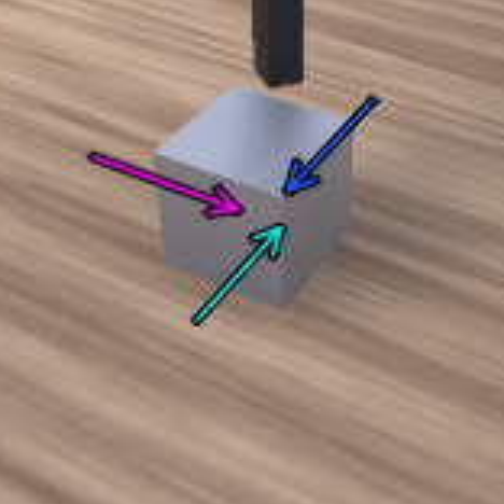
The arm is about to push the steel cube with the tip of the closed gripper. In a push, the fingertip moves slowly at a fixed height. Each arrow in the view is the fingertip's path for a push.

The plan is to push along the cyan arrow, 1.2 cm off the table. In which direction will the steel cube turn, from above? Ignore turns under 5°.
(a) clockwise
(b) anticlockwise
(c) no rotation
b
